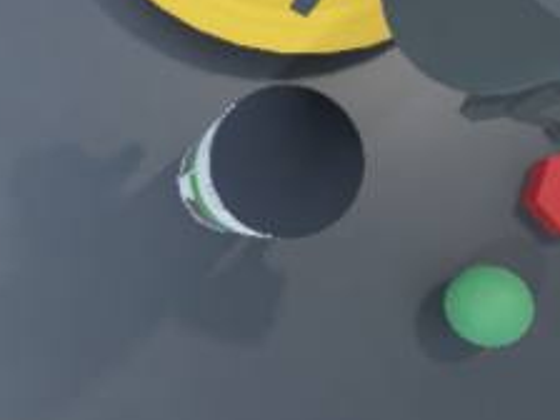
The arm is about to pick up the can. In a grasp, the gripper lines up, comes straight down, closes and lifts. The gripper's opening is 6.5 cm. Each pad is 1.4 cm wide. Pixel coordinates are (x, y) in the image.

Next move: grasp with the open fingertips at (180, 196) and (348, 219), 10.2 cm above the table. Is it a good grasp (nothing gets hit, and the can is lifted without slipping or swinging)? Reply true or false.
true
